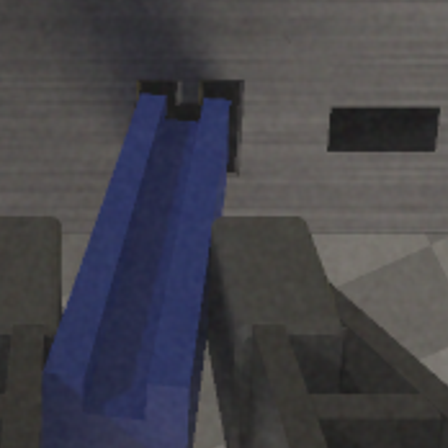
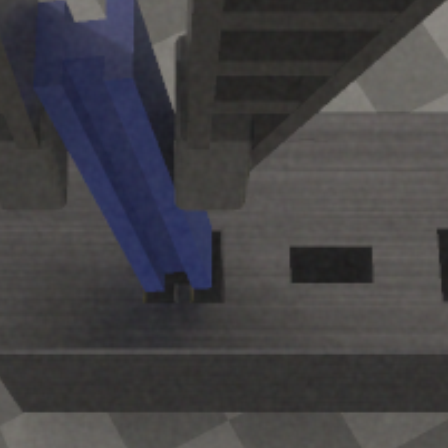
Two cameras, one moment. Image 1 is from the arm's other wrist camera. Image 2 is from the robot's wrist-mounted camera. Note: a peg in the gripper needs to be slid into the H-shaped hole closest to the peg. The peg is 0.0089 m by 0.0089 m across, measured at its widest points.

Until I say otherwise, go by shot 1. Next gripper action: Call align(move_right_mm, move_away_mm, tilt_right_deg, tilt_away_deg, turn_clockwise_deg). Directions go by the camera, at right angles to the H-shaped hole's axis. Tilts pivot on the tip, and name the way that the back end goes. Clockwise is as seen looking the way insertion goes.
align(0.7, 0.2, 9, 5, 0)
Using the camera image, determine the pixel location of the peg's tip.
(183, 138)
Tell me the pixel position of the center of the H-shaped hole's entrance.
(188, 129)
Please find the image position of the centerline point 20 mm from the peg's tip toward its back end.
(162, 230)
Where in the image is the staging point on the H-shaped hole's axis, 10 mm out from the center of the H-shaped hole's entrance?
(198, 175)
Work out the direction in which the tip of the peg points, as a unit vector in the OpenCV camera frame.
[0.18, -0.26, 0.95]
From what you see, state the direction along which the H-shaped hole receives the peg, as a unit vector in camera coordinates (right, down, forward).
[0.00, -0.32, 0.95]
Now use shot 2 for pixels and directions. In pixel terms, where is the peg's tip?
(178, 258)
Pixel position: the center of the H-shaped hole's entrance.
(183, 264)
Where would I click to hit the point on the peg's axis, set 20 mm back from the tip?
(148, 188)
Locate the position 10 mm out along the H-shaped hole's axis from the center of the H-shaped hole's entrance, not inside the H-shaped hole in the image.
(184, 236)
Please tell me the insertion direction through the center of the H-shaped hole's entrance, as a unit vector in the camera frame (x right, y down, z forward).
[0.00, 0.27, 0.96]
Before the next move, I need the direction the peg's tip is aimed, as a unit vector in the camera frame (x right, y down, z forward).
[0.18, 0.31, 0.93]
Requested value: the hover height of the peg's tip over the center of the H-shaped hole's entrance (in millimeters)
2.1
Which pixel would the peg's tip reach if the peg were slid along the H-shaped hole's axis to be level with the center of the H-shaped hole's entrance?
(178, 264)
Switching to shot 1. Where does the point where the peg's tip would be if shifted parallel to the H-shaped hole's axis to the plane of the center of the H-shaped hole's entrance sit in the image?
(181, 129)
